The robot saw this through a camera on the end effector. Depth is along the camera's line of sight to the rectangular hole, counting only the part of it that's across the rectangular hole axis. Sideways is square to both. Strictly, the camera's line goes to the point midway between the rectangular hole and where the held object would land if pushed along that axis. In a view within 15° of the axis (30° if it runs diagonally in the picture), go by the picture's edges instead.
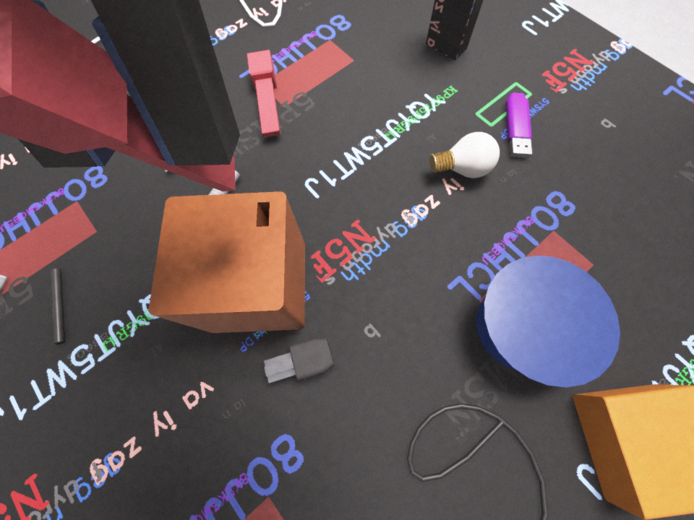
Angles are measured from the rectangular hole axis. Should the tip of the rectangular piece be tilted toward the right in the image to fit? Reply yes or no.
no
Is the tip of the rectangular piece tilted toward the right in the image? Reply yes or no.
yes
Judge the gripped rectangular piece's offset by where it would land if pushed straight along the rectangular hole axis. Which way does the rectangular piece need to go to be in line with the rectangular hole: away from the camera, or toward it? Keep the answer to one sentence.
It needs to go away from the camera.
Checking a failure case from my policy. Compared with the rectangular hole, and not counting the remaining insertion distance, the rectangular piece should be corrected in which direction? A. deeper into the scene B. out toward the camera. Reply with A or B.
A
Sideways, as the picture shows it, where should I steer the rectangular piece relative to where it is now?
Further right
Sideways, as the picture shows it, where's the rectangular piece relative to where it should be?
Too far left
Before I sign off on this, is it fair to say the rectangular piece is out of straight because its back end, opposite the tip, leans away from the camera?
No
